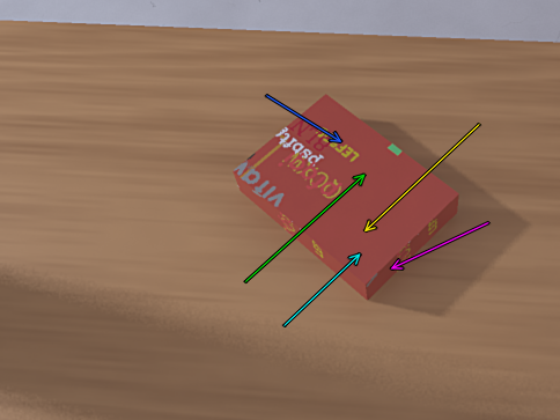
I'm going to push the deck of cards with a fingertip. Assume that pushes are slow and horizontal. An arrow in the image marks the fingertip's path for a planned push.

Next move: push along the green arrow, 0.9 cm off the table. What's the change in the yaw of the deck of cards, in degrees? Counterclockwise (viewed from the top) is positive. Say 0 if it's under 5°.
0
